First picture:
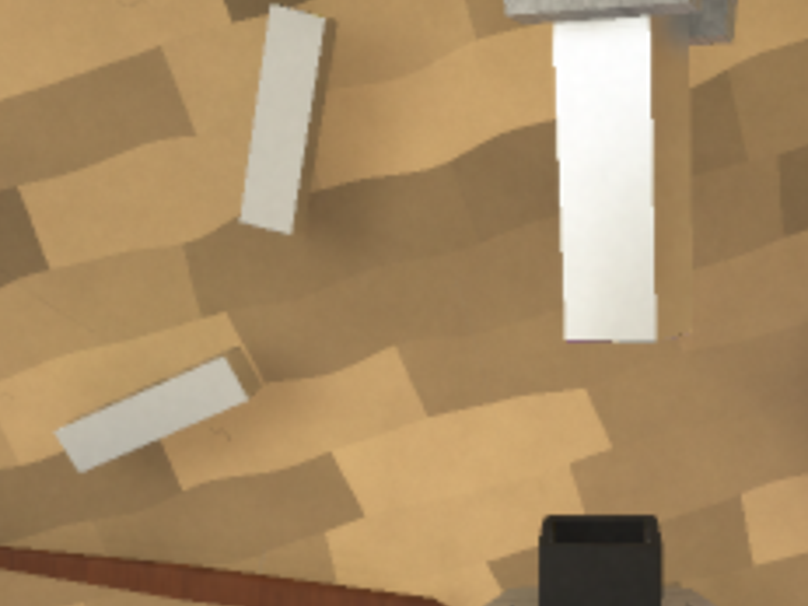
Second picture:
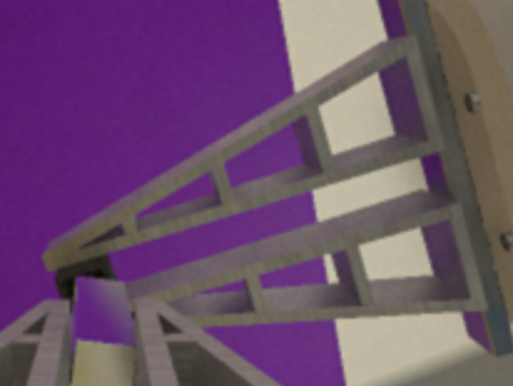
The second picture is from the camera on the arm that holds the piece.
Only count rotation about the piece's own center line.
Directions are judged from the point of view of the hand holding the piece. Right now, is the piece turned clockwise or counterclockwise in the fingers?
Clockwise
